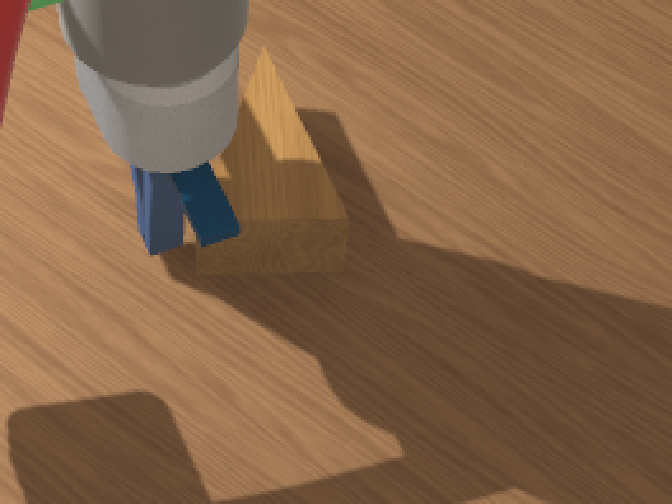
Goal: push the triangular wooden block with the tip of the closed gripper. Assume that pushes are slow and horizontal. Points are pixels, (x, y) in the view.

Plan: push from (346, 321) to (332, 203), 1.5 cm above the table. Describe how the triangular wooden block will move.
It slides, and turns counterclockwise by about 35° (seen from above).

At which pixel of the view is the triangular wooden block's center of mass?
(268, 187)

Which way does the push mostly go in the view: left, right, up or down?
up
